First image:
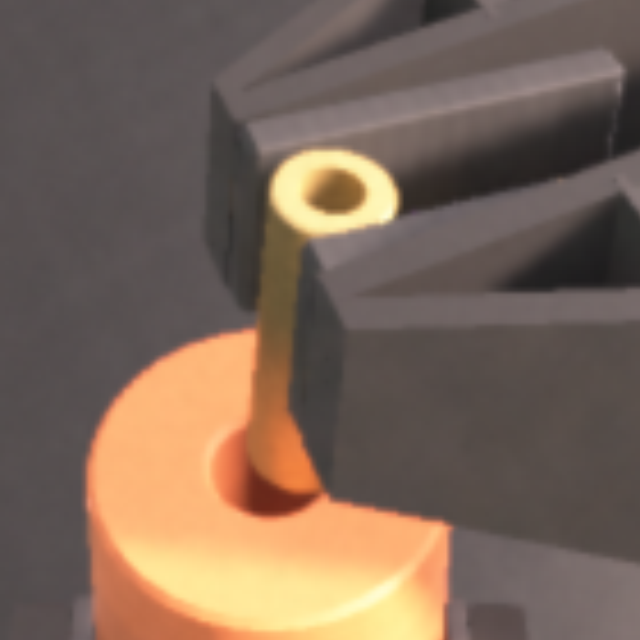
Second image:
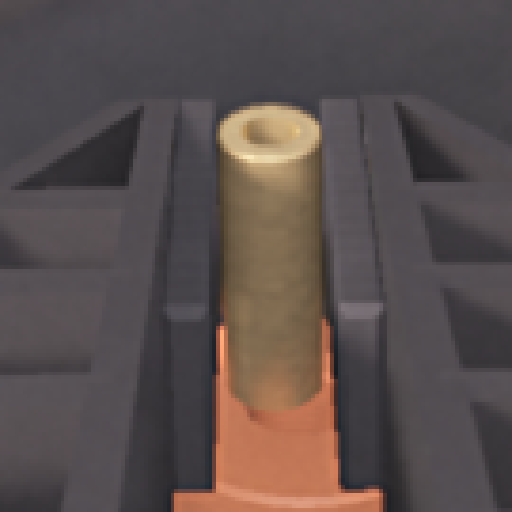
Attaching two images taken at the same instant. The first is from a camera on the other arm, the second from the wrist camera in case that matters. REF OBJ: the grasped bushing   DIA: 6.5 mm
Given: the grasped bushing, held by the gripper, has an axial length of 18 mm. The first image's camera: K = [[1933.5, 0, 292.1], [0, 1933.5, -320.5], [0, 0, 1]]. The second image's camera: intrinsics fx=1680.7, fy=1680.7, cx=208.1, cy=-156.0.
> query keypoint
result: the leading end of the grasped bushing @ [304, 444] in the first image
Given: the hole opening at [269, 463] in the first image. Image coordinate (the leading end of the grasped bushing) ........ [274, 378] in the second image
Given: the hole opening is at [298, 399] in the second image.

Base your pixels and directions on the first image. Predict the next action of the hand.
Swing the grasped bushing's rear end 4.1° to the left, pivoting on its tip. Move the grasped bushing 2 mm to the left and 1 mm further from the camera. Then push it straight in.
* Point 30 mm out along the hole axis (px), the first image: [270, 38]
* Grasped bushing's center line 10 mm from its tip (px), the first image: [319, 311]
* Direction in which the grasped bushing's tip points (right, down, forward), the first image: [-0.08, 0.89, 0.45]
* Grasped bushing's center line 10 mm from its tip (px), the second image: [271, 247]
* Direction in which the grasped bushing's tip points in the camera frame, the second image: [0.03, 0.94, 0.35]
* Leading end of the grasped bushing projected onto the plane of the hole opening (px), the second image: [274, 412]
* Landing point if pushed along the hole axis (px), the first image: [303, 477]
